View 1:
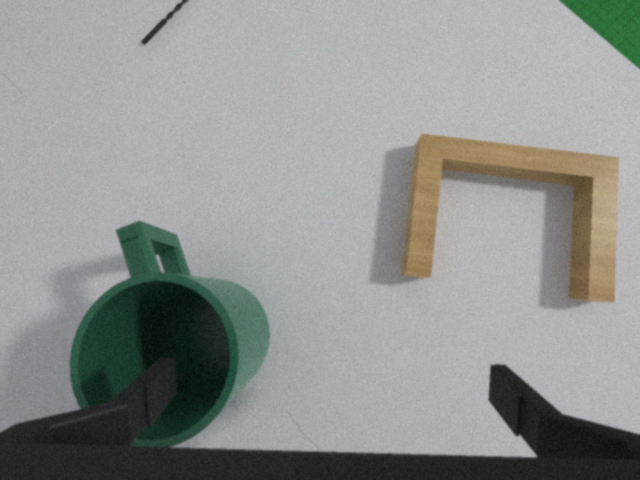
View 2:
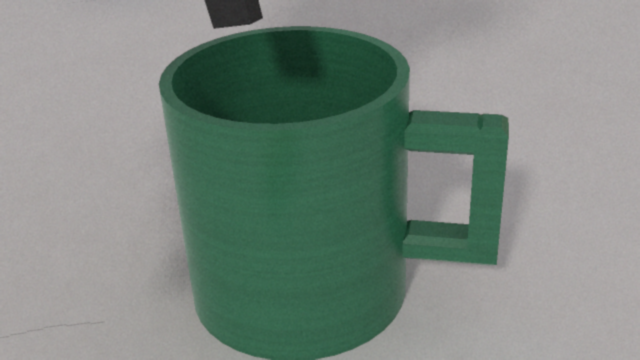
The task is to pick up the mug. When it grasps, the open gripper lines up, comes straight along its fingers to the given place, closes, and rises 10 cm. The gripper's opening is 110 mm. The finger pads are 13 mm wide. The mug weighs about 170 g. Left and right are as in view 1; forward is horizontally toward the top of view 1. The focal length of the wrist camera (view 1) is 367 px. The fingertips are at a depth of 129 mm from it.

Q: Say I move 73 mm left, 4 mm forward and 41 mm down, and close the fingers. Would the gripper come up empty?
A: No.

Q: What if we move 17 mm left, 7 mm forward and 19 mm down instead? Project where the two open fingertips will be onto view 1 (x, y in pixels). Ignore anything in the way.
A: (155, 348) and (425, 353)
